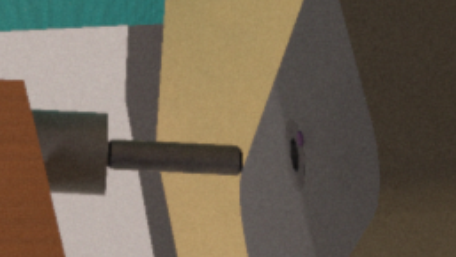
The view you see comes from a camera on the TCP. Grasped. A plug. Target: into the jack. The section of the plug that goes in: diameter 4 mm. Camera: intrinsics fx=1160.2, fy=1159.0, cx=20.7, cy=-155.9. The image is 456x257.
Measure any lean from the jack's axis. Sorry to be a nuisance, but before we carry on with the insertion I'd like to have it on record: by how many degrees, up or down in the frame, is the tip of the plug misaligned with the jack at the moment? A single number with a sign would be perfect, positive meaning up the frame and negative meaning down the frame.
-6°

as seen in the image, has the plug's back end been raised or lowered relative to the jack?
it's been raised.

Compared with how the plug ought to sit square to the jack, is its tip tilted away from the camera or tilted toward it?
Toward it

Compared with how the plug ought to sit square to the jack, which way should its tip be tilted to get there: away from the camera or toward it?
Away from the camera

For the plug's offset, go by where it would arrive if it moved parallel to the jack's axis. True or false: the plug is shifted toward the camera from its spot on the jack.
True

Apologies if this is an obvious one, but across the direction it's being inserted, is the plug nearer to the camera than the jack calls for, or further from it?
nearer

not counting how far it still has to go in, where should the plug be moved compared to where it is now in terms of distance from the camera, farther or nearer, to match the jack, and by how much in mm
farther, 4 mm
